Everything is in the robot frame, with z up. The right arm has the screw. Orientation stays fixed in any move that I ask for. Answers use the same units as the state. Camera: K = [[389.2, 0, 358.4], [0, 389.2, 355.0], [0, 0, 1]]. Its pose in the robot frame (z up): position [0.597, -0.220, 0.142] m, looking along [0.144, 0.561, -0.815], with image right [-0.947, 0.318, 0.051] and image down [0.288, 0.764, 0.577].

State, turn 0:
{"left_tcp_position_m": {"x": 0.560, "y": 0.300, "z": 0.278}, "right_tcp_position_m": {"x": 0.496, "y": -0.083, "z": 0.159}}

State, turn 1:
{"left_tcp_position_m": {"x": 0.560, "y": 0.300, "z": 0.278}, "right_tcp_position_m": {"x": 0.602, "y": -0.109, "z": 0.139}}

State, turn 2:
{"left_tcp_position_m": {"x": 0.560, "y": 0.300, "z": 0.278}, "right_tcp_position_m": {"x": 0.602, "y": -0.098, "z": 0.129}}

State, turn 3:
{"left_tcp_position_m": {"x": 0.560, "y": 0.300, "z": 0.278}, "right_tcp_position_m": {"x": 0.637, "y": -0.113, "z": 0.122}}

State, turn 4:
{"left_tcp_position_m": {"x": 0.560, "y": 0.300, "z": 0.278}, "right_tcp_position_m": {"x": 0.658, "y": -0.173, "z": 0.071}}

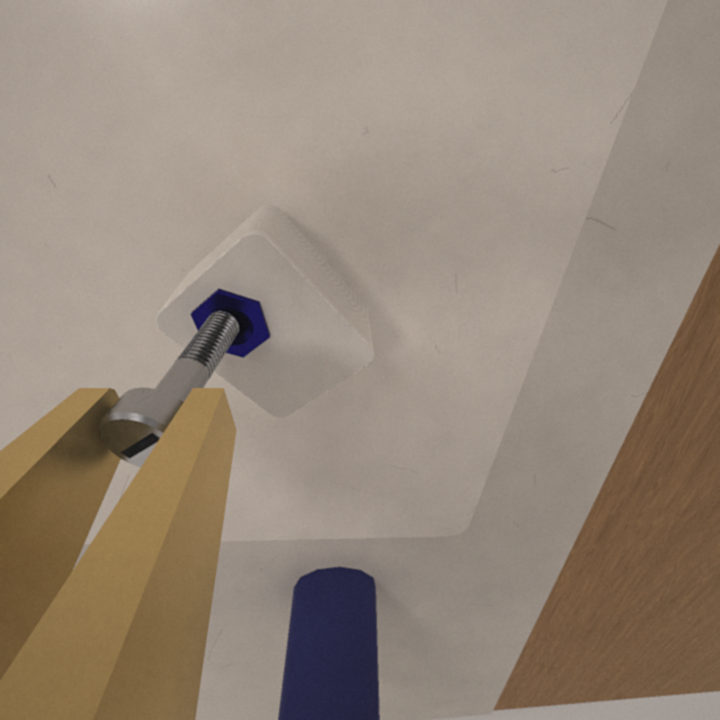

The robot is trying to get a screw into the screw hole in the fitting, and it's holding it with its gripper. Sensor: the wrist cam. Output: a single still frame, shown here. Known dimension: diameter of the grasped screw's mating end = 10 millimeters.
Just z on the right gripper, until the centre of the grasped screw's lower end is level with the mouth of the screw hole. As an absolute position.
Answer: {"x": 0.658, "y": -0.173, "z": 0.070}
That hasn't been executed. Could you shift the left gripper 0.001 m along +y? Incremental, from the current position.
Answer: {"x": 0.000, "y": 0.001, "z": 0.000}
